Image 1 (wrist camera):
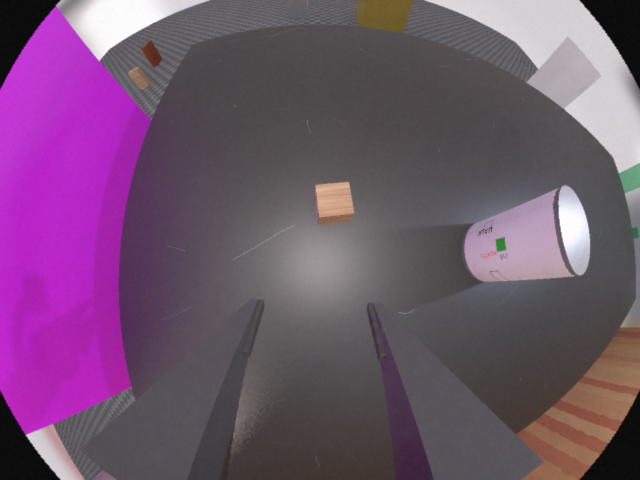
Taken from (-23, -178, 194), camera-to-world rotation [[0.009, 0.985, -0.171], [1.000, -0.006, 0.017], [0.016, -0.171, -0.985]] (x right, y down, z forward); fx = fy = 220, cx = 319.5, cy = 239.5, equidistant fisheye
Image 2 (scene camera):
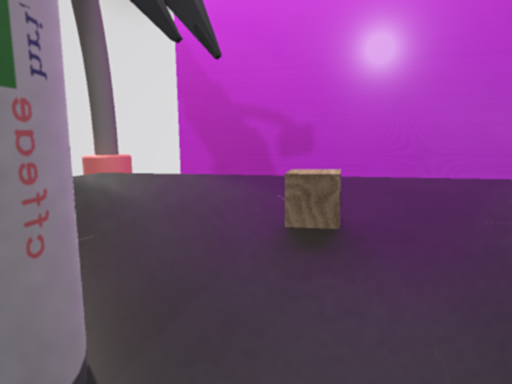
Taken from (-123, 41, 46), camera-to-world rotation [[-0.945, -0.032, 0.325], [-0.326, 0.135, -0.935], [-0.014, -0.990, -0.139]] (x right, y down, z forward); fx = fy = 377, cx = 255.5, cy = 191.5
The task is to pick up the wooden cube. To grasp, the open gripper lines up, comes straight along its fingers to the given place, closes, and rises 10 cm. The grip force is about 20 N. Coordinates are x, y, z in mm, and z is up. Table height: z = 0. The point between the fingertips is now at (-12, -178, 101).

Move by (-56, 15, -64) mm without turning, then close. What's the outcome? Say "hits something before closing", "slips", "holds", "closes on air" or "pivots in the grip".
closes on air
